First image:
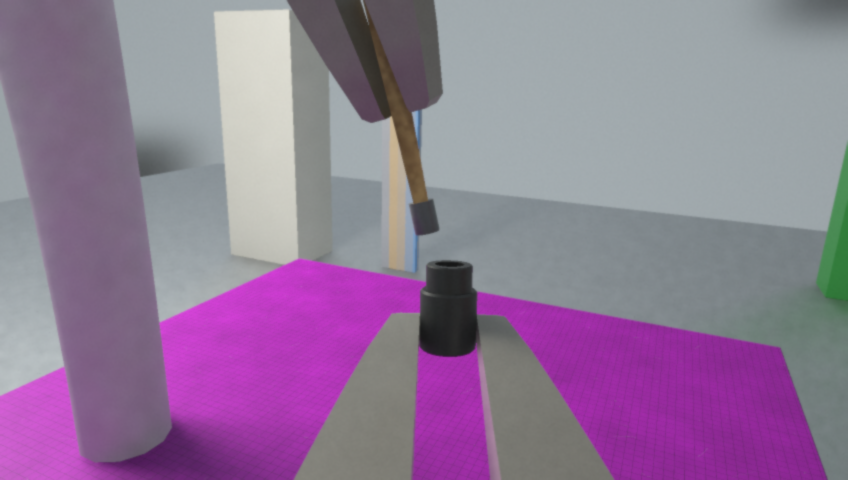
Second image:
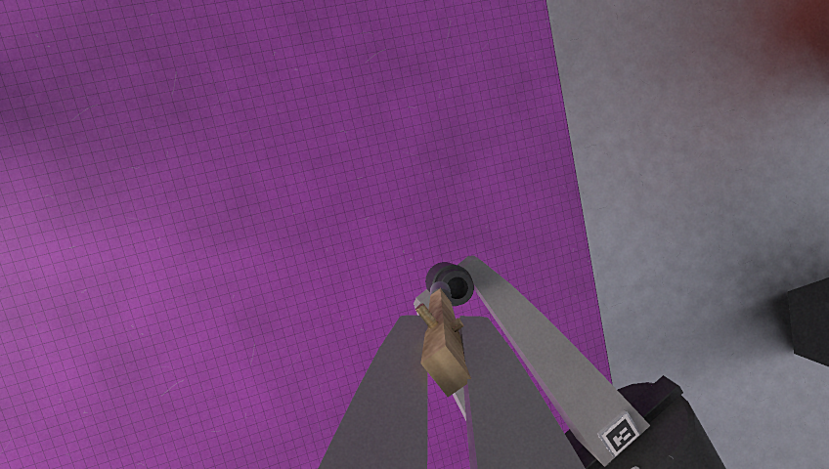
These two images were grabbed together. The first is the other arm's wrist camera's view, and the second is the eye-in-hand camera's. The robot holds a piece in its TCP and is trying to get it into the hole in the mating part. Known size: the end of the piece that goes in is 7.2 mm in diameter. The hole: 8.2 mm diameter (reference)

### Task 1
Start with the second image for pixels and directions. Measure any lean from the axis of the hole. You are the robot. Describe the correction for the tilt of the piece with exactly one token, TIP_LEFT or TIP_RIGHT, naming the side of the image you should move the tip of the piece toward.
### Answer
TIP_LEFT
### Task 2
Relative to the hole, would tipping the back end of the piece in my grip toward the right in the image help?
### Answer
Yes
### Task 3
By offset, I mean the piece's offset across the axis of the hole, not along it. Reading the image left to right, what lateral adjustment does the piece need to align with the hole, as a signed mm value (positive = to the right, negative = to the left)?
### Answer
+8.0 mm
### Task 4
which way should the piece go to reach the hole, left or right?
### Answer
right
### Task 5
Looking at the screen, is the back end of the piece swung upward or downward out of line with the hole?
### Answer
downward
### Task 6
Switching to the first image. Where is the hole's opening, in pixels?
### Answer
(449, 264)
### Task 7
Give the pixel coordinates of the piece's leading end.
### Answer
(427, 232)
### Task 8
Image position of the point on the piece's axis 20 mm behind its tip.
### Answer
(412, 163)
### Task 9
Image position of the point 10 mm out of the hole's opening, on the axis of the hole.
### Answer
(450, 228)
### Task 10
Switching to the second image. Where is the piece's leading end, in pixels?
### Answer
(440, 290)
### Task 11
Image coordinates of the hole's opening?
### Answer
(457, 288)
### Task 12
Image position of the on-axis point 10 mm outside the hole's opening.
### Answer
(463, 291)
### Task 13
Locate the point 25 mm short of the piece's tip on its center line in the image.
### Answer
(441, 314)
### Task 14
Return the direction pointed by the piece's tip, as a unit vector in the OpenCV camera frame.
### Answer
[0.02, -0.16, 0.99]
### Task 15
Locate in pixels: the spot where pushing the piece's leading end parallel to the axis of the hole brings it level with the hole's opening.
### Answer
(435, 288)
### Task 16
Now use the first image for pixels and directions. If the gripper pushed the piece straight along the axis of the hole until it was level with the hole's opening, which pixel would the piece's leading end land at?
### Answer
(427, 260)
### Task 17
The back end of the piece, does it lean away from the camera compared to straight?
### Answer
No
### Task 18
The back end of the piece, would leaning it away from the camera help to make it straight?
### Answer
Yes
